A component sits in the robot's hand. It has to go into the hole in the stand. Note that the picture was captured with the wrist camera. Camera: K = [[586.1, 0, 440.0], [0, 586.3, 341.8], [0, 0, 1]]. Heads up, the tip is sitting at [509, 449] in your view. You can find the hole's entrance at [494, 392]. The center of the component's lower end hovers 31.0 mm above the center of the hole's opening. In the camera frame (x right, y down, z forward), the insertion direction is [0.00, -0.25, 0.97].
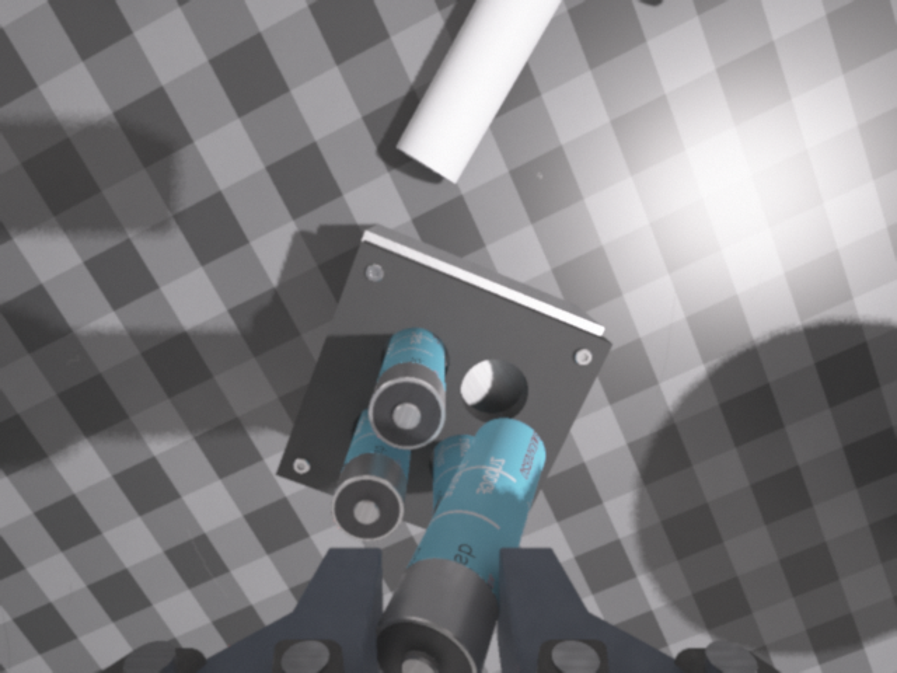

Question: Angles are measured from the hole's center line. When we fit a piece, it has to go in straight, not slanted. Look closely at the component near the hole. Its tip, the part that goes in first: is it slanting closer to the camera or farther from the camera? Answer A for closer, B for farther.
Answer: A

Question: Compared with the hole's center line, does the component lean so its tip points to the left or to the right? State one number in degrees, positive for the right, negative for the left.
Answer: 20

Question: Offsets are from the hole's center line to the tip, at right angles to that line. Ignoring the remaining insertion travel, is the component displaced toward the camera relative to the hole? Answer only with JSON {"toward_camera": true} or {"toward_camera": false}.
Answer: {"toward_camera": false}

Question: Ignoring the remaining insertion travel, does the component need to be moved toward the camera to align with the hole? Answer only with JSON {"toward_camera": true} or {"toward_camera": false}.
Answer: {"toward_camera": true}

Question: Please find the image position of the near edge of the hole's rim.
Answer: [486, 360]

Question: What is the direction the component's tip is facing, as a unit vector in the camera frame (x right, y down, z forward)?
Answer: [0.32, -0.37, 0.87]

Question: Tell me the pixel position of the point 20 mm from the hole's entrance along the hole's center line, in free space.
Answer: [503, 422]

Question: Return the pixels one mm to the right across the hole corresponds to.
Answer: 4.0

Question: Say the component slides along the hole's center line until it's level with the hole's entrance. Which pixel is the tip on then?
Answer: [495, 396]

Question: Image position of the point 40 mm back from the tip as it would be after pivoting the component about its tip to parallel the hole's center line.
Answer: [543, 579]
